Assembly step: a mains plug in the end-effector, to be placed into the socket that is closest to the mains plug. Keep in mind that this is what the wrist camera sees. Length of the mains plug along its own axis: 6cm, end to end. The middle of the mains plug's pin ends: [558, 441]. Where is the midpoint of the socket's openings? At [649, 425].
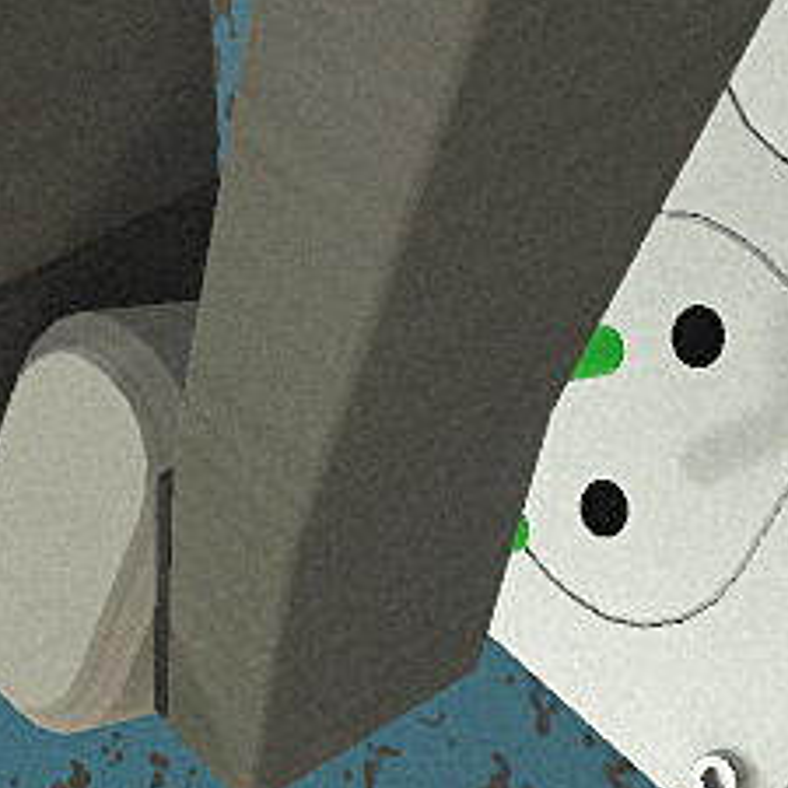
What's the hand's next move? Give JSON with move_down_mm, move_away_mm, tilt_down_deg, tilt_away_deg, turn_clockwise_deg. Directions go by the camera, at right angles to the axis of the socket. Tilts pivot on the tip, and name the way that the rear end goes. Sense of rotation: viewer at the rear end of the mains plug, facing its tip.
{"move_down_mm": 0.0, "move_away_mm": 0.2, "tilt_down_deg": 0, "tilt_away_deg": 0, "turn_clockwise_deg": 0}
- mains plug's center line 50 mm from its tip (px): [146, 516]
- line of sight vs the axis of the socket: 35.3 degrees
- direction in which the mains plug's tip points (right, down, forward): [0.74, -0.22, 0.63]
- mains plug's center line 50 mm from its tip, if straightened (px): [146, 516]
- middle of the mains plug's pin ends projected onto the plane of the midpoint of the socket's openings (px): [651, 424]
